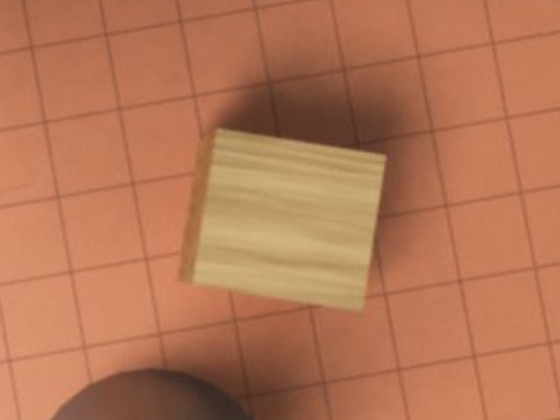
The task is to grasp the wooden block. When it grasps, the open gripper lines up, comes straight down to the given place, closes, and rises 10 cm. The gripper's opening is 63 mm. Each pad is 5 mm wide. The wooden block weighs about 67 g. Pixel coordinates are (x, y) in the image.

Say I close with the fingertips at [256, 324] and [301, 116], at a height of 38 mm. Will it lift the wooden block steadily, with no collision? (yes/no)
yes
